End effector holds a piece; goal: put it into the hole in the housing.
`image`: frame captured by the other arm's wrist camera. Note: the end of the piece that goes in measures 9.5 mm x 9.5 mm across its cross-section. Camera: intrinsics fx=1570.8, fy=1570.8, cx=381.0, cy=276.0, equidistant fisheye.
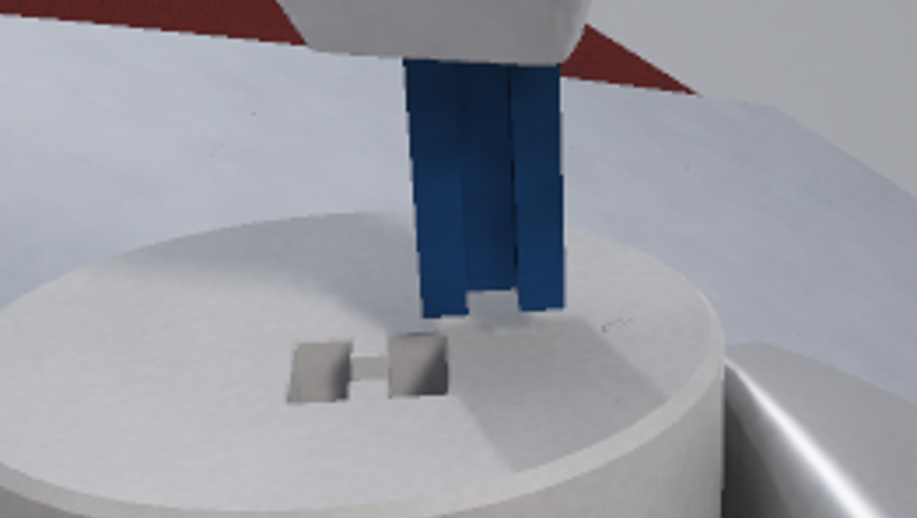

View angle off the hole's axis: 67°
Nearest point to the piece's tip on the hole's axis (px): (364, 321)
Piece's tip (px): (490, 280)

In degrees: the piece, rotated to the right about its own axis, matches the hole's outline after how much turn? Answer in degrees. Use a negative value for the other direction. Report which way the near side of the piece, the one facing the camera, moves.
0
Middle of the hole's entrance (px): (368, 366)
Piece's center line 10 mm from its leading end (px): (483, 148)

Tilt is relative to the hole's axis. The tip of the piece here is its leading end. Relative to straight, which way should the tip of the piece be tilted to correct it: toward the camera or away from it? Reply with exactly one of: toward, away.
toward

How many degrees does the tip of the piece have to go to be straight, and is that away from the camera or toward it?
10°, toward the camera
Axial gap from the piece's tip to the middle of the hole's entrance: 3.2 mm
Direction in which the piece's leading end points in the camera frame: [0.08, 0.87, 0.49]

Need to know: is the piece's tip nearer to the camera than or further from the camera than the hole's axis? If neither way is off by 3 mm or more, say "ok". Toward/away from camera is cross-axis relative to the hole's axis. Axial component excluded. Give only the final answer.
Further
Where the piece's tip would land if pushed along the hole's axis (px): (492, 323)
